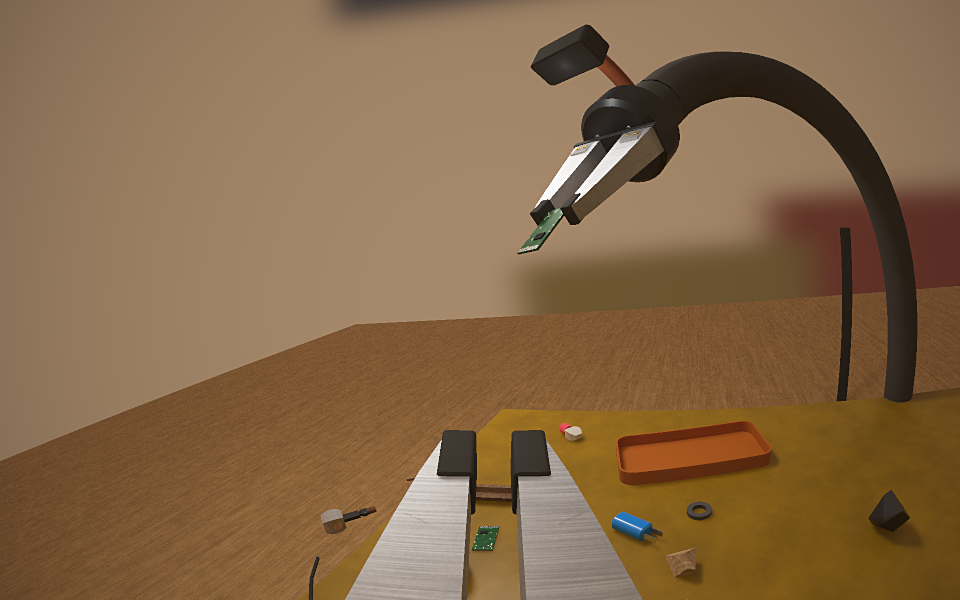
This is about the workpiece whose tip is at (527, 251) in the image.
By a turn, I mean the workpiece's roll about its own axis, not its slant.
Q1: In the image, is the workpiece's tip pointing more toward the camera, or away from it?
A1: toward
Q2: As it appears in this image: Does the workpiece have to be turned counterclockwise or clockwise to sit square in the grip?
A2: clockwise
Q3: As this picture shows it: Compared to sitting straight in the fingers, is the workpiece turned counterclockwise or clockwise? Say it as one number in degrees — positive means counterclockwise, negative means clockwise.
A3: +6.6
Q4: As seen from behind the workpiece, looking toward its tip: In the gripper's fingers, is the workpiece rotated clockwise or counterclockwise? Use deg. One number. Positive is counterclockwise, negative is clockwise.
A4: -6.6
